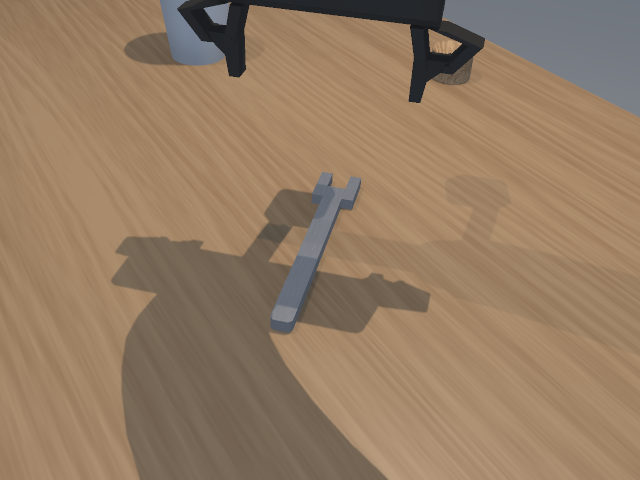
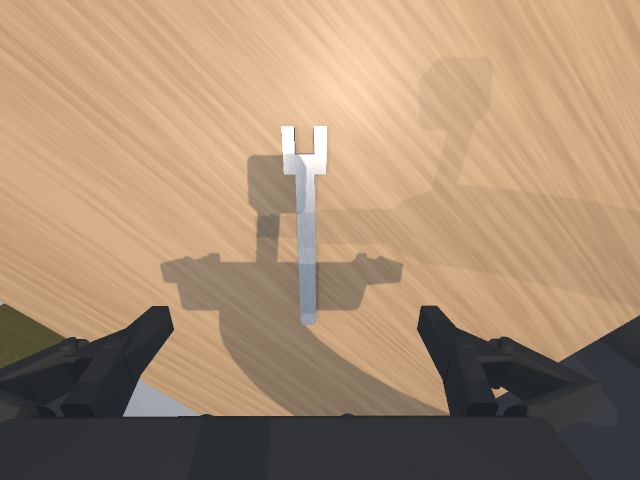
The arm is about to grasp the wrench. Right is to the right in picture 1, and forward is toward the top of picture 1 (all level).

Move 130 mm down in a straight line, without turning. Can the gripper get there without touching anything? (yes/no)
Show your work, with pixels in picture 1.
Path of the gripper's tip: (324, 85) to (317, 249)
Height above the table: 121 mm to -8 mm
After 122 mm, a finger hits the table at (402, 250).
Answer: no
